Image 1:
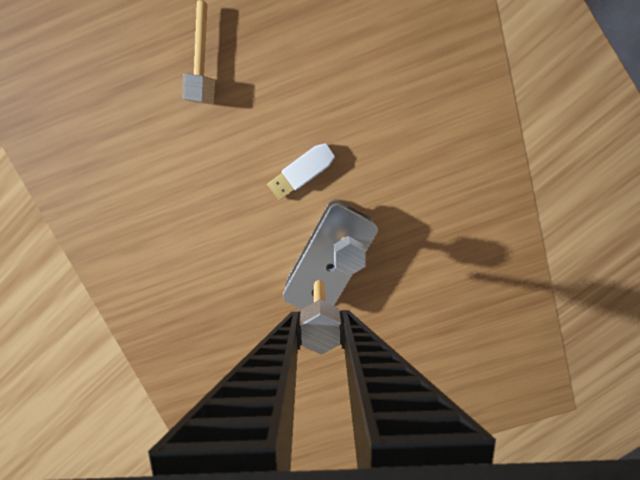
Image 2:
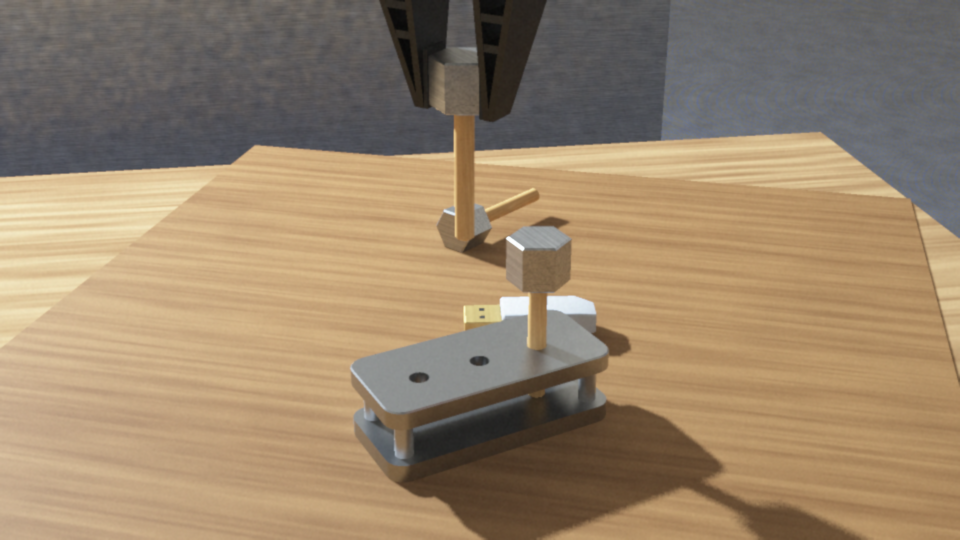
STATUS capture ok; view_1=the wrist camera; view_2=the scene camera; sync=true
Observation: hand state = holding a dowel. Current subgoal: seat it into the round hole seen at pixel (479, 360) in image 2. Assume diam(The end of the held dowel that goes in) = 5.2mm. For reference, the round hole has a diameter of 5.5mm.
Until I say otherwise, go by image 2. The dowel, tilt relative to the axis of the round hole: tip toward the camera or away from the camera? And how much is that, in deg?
0°
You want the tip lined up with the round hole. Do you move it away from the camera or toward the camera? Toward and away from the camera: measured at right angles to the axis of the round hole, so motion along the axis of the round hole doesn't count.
Toward
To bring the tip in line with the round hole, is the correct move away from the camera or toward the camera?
Toward
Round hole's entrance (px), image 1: [330, 267]
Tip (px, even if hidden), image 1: [319, 284]
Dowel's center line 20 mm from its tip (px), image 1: [319, 301]
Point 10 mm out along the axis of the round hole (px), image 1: [330, 273]
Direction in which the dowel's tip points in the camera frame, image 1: [-0.02, -0.27, 0.96]
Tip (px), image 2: [464, 237]
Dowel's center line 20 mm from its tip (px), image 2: [464, 166]
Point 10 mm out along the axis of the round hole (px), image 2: [479, 328]
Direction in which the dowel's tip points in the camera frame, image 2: [0.00, 0.90, 0.44]
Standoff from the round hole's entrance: 3.4 cm
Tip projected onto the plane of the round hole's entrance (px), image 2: [466, 349]
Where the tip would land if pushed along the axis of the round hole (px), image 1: [319, 262]
